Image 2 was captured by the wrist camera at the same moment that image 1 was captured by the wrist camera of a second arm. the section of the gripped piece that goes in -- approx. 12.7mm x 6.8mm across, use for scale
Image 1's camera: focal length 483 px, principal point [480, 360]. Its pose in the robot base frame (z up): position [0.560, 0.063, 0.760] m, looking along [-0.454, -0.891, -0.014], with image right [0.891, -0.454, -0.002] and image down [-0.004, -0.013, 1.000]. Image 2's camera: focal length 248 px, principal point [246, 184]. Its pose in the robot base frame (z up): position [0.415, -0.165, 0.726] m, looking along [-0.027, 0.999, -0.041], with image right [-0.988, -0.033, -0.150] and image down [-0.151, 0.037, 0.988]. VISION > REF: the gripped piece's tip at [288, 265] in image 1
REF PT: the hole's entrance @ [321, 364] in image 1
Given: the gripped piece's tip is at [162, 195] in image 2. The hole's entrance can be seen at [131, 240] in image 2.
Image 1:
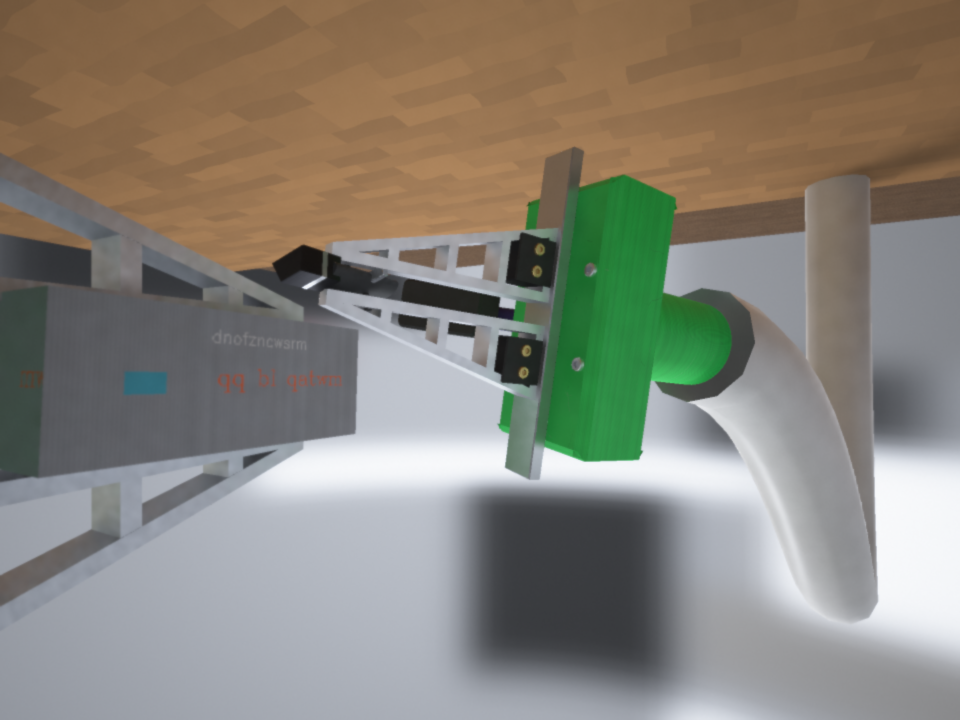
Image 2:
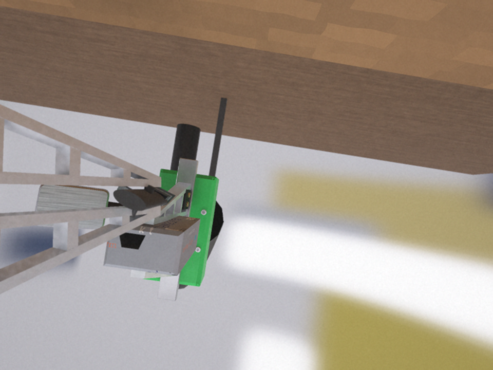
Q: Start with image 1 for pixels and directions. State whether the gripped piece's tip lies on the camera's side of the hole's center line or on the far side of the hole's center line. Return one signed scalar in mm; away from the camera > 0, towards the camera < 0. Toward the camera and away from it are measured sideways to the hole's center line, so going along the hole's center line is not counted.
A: 17.5
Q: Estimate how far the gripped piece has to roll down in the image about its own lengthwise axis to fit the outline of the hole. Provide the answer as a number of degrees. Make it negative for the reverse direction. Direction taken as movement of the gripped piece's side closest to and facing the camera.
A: 18
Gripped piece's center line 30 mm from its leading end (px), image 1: [365, 286]
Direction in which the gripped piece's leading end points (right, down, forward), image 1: [-0.48, -0.06, -0.88]
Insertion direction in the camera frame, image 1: [-0.45, -0.04, -0.89]
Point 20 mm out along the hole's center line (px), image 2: [112, 250]
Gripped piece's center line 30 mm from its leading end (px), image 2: [139, 199]
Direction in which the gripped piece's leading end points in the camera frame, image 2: [0.00, 0.00, 1.00]
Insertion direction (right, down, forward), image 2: [-0.03, 0.01, 1.00]
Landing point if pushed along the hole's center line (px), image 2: [163, 195]
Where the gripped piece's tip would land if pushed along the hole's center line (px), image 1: [287, 264]
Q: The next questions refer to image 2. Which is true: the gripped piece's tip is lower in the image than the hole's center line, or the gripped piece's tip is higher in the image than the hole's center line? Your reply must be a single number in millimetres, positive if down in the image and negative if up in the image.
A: -17.7
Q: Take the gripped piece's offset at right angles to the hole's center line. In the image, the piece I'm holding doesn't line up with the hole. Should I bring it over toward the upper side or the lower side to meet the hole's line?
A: lower
